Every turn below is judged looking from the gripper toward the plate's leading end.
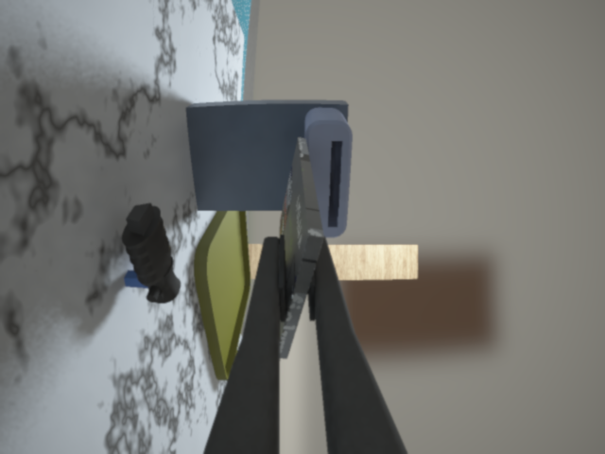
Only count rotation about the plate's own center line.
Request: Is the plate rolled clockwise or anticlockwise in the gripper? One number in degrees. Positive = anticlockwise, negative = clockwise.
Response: -13

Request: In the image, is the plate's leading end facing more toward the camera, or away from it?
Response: away
